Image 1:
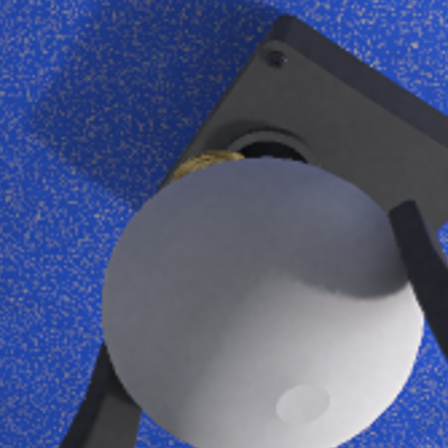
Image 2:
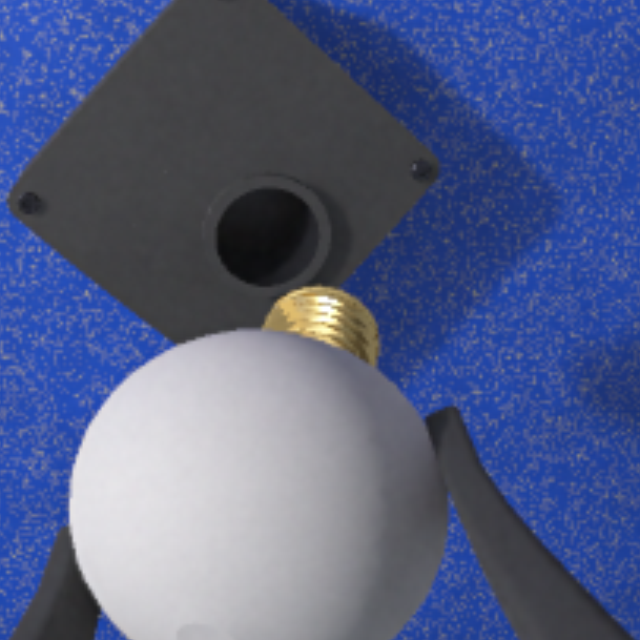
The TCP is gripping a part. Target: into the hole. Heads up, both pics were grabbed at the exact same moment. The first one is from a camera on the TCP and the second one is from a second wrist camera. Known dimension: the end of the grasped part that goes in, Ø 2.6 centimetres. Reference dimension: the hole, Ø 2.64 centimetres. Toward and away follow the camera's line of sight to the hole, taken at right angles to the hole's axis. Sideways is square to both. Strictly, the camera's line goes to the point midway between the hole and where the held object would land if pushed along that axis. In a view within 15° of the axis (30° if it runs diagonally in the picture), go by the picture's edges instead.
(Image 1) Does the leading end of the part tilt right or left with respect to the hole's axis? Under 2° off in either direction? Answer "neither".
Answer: left

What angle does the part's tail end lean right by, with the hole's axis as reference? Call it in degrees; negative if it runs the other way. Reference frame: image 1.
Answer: 17

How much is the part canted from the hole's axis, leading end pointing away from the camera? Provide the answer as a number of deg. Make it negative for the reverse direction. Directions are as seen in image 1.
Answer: 14

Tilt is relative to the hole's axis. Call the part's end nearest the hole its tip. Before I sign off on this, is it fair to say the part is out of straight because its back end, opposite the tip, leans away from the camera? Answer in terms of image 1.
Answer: No

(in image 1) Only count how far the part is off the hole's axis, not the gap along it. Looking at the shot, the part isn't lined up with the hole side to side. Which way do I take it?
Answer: Right

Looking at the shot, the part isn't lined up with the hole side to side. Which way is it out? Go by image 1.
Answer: Left

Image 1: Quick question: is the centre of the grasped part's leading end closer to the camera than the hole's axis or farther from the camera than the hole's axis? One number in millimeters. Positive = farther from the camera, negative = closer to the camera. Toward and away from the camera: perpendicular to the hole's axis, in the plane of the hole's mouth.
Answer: -8

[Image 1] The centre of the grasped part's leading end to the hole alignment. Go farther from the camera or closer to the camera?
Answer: farther
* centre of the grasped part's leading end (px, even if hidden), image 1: [215, 192]
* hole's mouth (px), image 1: [269, 177]
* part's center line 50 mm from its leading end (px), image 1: [251, 283]
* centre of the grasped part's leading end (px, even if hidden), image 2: [323, 334]
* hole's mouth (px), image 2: [267, 238]
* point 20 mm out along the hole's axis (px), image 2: [280, 265]
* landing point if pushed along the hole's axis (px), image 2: [299, 284]
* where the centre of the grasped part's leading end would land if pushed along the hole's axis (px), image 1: [237, 142]

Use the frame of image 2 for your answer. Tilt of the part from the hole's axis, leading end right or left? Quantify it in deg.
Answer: right, 21°

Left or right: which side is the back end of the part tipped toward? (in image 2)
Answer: Left
